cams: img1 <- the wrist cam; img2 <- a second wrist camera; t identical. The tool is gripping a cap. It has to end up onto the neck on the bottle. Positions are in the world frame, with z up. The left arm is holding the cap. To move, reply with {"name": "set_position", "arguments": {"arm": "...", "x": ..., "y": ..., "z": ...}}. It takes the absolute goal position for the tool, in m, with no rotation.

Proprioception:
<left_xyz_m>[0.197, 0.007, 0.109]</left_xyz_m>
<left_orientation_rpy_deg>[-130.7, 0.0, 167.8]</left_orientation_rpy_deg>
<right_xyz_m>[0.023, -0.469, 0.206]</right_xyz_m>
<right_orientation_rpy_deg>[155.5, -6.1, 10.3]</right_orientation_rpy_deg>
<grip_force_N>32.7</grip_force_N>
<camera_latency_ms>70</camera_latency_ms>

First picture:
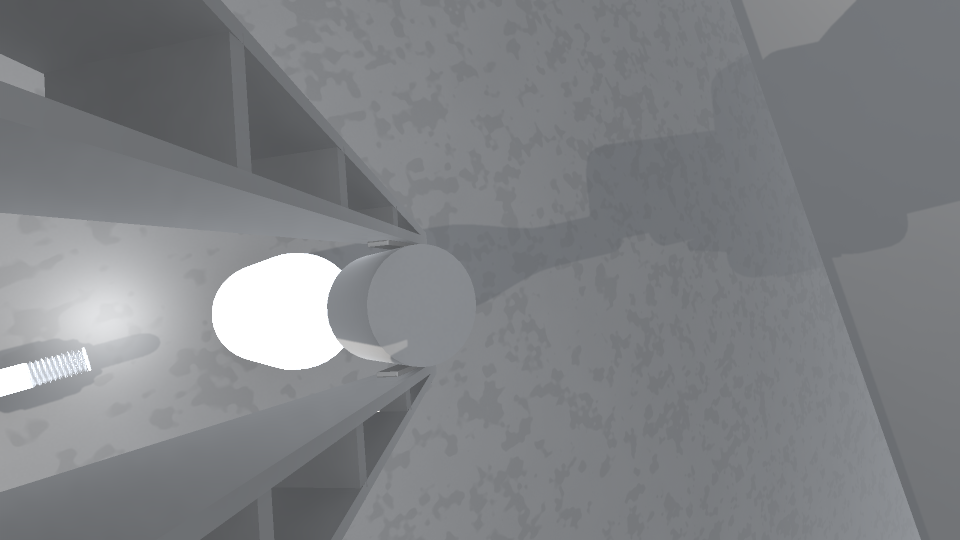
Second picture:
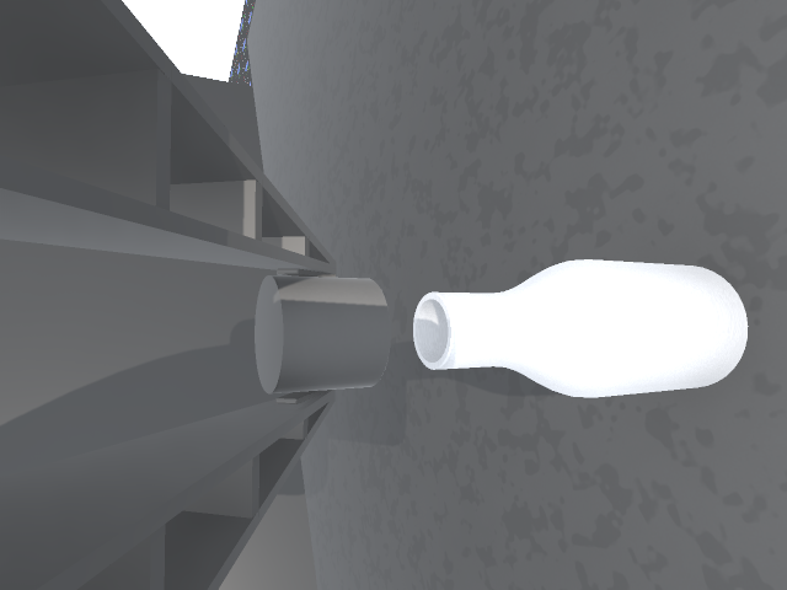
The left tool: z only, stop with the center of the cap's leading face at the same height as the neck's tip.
{"name": "set_position", "arguments": {"arm": "left", "x": 0.197, "y": 0.007, "z": 0.092}}
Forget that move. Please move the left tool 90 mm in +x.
{"name": "set_position", "arguments": {"arm": "left", "x": 0.287, "y": 0.007, "z": 0.109}}
